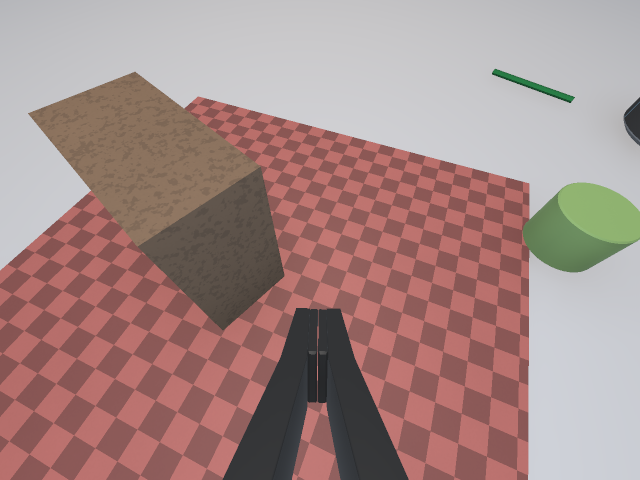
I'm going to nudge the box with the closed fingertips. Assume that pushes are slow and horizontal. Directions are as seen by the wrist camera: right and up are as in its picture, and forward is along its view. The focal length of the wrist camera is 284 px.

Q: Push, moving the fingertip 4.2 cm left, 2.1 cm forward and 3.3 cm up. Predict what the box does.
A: It slides along with almost no turn.

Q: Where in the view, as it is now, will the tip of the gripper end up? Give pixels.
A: (208, 228)
